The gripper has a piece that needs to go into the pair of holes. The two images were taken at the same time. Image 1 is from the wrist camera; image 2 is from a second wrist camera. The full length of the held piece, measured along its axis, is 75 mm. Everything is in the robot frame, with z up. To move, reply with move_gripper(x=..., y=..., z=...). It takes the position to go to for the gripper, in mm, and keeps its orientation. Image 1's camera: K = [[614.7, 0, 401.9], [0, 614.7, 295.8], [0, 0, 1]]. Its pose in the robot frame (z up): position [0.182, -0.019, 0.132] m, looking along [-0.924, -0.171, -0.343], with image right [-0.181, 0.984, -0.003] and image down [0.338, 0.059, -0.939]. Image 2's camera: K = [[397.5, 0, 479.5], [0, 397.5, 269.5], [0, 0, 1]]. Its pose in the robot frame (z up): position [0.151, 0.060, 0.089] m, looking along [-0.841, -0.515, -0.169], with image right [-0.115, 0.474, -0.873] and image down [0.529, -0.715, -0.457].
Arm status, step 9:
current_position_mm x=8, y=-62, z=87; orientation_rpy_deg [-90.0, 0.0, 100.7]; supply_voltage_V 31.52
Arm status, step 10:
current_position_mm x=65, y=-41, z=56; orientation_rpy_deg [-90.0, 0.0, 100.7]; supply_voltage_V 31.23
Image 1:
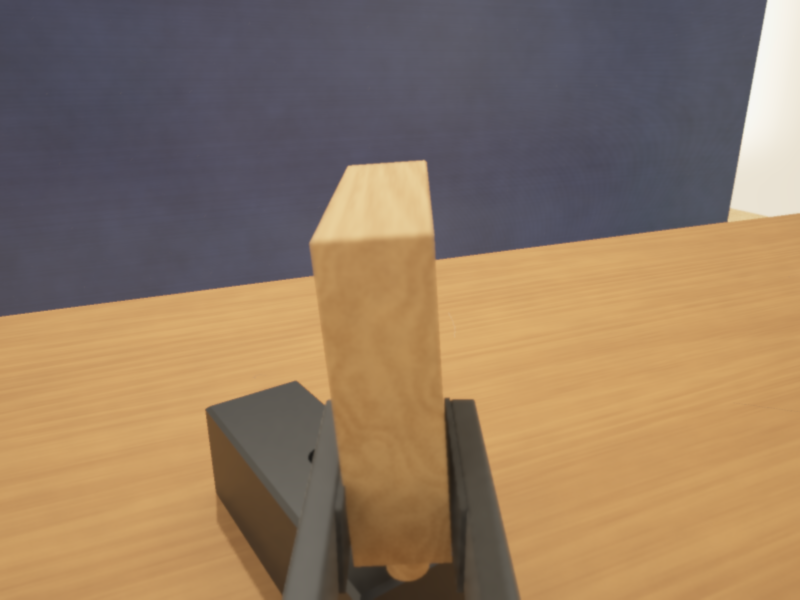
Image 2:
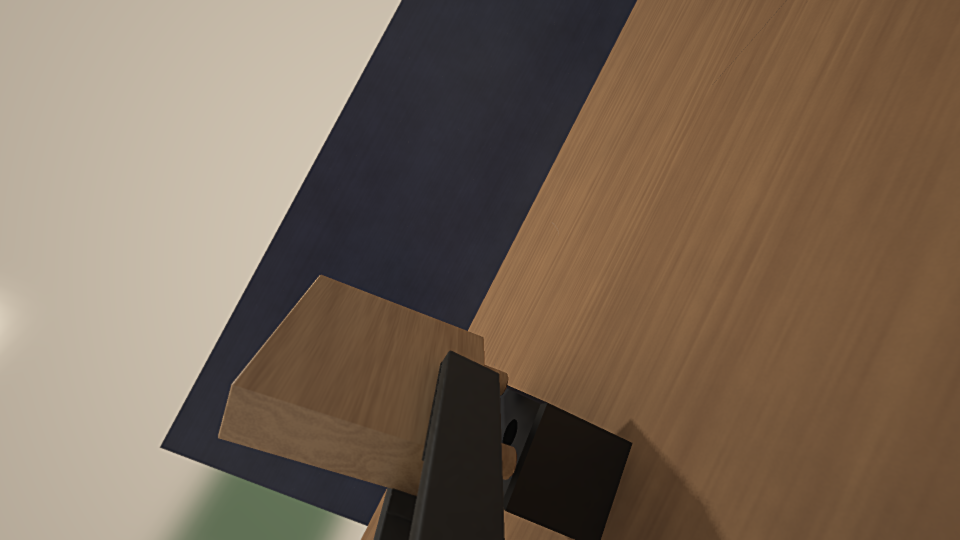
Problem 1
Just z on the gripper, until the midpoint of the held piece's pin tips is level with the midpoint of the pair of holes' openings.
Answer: move_gripper(x=65, y=-41, z=53)
